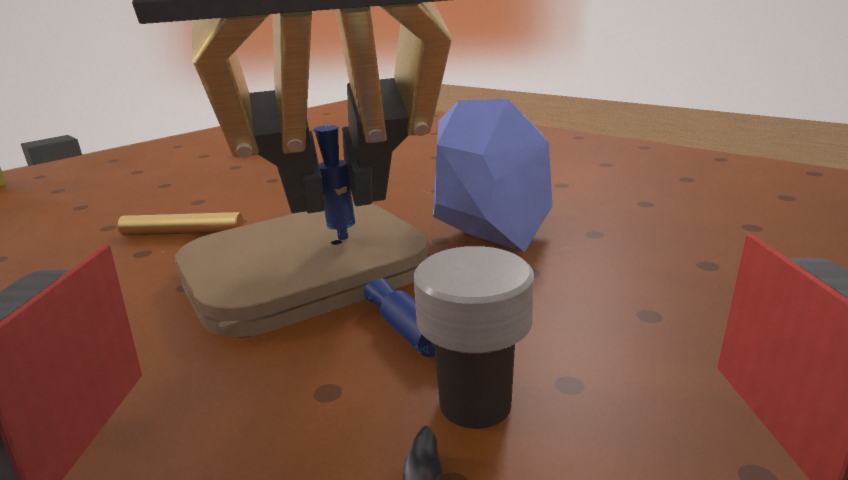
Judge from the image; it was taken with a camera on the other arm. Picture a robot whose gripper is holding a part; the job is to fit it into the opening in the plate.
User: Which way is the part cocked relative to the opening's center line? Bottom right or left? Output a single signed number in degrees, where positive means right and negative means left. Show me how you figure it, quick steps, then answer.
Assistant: Bottom at (343, 238)
30 mm back along its center line: (331, 163)
If it were straight, that would be at (334, 162)
The difference has a component of 2.9 px left
At about 2.78 px/mm, that's 2.9 / 2.78 = 1.0 mm
Its back end leans asin(1.0 / 30) = 2° that way, so its bottom points right
Answer: 2
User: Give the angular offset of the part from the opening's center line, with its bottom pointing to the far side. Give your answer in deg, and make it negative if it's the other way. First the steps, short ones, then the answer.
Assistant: If it were straight, the part would be seen about 67° from end-on
It's seen about 66° from end-on
Its back end leans 67 - 66 = 1° to the near side, so its bottom points to the far side
Answer: 1
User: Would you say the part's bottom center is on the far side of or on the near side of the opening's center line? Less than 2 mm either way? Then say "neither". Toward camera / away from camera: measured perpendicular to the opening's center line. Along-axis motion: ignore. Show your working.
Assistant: Bottom at (343, 238), opening at (336, 242)
Gap along the axis ≈ 1.0 mm
Pushed straight in, it lands at (343, 240)
Its miss has a component of 1.0 px to the far side
Scale that way ≈ 1.03 px/mm
Offset = 1.0 / 1.03 = 1.0 mm
Answer: neither
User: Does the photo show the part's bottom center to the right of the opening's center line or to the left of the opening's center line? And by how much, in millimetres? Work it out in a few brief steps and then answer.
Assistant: Bottom at (343, 238), opening at (336, 242)
Gap along the axis ≈ 1.0 mm
Pushed straight in, it lands at (343, 240)
Its miss has a component of 7.4 px right
Scale that way ≈ 2.62 px/mm
Offset = 7.4 / 2.62 = 2.8 mm
Answer: 2.8 mm right
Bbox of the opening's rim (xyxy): [330, 239, 342, 244]
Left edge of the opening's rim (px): (330, 243)
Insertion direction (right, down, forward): [0.06, 0.91, 0.41]
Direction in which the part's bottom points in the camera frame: [0.09, 0.90, 0.42]
